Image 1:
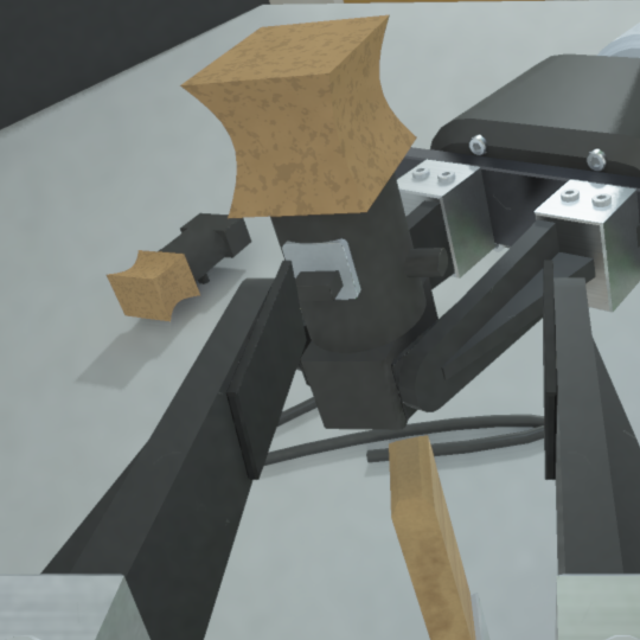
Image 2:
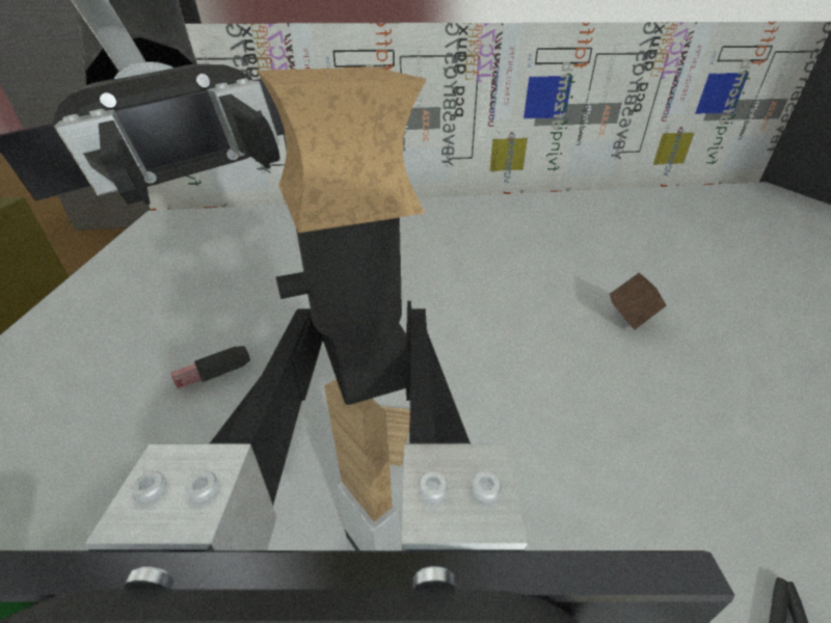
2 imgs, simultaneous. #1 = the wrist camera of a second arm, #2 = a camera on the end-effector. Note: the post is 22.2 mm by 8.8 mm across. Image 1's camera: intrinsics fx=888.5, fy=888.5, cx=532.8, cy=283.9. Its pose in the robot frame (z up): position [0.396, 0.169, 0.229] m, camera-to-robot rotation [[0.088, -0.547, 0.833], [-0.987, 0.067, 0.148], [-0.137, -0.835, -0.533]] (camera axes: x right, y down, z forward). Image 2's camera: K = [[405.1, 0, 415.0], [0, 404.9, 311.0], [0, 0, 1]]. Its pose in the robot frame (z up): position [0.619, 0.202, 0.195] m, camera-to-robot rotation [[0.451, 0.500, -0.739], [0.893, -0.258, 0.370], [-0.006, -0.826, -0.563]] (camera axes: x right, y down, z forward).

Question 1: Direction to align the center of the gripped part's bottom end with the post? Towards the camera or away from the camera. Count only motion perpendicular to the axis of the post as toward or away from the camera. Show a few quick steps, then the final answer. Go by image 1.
Image 1: bottom at [387, 380], post at [408, 467]
Image 2: bottom at [361, 360], post at [353, 393]
Let g be the gap along the axis, d the offset away from image 1's camera, and s the offset to the right in image 1
s ≈ 0.7 mm
In image 1 it looks 18.1 mm out along the axis: 0.75 g + 0.67 d = 18.1
In image 2 it looks 8.6 mm out along the axis: 0.71 g - 0.56 d - 0.43 s = 8.6
Solving: g = 18.0 mm, d = 6.9 mm
=> Towards
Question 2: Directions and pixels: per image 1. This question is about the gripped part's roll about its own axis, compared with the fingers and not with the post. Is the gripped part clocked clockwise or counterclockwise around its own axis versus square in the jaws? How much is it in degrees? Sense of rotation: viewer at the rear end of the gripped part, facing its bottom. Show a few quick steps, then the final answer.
Across its bottom, its midline runs from [348, 380] to [426, 380]
Square in the fingers, that would run from [356, 371] to [418, 390]
So it's rolled about 22° counterclockwise
=> 22 deg counterclockwise
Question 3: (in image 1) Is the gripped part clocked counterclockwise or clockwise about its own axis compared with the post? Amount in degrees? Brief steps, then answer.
Across its bottom, its midline runs from [348, 380] to [426, 380]
Matched to the post, that would run from [346, 389] to [427, 372]
So it's rolled about 19° clockwise
=> 19 deg clockwise
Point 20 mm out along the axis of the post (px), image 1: [387, 394]
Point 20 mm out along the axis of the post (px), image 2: [346, 344]
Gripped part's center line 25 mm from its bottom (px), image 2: [354, 284]
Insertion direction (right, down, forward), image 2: [0.01, 0.83, 0.56]
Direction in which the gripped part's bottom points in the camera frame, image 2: [0.00, 0.82, 0.57]
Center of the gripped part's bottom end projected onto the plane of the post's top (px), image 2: [366, 405]
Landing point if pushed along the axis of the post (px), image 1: [405, 445]
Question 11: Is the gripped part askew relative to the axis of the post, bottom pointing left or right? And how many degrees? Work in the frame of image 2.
0 deg
